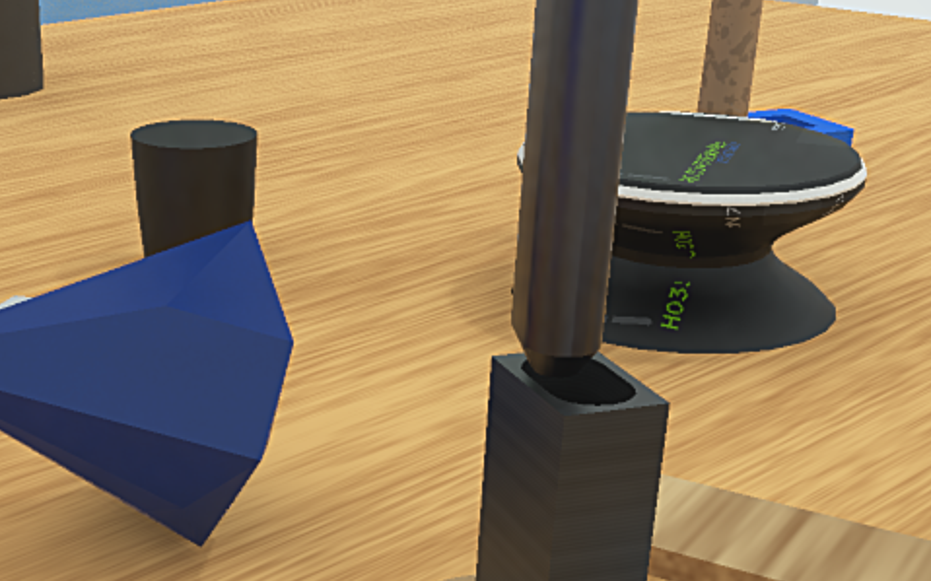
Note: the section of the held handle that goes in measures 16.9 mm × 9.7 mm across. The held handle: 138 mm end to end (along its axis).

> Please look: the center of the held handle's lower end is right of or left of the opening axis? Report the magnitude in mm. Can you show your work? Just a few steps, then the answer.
Lower end at x=552, y=362, opening at x=577, y=378
Gap along the axis ≈ 1.8 mm
Pushed straight in, it lands at x=551, y=376
Its miss has a component of 26.5 px left
Scale that way ≈ 7.93 px/mm
Offset = 26.5 / 7.93 = 3.3 mm
Final answer: left, 3.3 mm
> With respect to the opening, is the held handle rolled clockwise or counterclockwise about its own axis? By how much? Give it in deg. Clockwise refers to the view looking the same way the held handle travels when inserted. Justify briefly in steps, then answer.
Across its lower end, its midline runs from x=529, y=363 to x=574, y=362
Matched to the opening, that would run from x=531, y=365 to x=573, y=360
So it's rolled about 13° clockwise
Final answer: clockwise, 13°
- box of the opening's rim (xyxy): [521, 353, 636, 405]
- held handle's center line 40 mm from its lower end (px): x=582, y=36
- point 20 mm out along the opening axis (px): x=593, y=224
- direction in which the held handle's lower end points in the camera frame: [0.00, 0.88, 0.48]
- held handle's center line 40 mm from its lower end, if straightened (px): x=582, y=36
